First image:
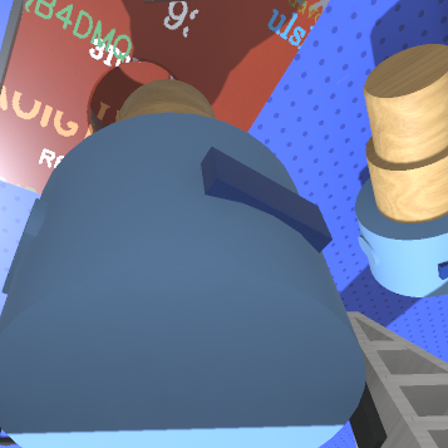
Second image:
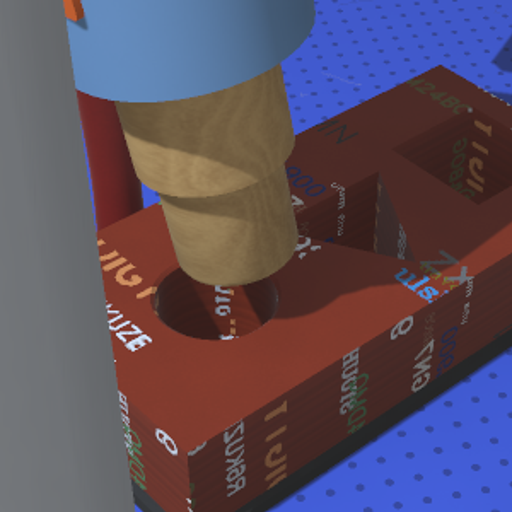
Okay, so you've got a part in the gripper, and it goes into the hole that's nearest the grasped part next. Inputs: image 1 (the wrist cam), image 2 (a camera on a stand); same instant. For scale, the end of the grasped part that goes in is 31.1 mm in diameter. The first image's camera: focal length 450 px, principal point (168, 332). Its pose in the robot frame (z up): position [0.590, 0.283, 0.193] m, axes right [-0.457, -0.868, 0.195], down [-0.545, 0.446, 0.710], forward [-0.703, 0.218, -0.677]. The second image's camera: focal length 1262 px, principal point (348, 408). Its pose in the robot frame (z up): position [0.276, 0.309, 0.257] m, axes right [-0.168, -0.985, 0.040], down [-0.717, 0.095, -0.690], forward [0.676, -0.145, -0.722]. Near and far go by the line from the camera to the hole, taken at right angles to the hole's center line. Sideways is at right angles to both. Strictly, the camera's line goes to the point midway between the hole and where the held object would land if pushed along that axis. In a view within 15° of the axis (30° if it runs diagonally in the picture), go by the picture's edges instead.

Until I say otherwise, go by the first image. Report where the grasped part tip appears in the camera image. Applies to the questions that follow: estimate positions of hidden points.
(166, 131)

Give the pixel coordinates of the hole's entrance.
(138, 116)

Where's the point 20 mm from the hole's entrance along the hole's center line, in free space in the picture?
(148, 141)

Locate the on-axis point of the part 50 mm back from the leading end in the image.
(169, 222)

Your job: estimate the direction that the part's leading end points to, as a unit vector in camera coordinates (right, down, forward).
[-0.01, -0.73, 0.68]

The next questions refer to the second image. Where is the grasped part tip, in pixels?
(238, 249)

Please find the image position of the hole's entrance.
(216, 295)

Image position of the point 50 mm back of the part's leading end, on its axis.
(195, 72)

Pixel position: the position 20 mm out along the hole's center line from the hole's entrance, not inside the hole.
(213, 235)

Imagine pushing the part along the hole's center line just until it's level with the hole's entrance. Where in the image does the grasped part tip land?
(240, 298)

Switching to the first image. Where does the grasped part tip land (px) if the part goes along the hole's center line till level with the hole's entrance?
(157, 111)

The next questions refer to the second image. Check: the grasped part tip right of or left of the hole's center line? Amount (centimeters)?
right, 0.62 cm

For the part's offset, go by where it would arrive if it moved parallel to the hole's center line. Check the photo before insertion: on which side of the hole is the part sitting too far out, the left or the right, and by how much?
The right, 6.2 mm

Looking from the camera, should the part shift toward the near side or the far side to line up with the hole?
Far side

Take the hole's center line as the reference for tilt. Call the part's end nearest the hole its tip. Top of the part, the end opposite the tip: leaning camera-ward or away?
Away

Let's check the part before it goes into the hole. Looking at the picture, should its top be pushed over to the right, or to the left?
Right

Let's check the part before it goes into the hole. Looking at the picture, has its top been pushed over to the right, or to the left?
Left

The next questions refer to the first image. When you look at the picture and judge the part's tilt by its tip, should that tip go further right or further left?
The tip should go further left.
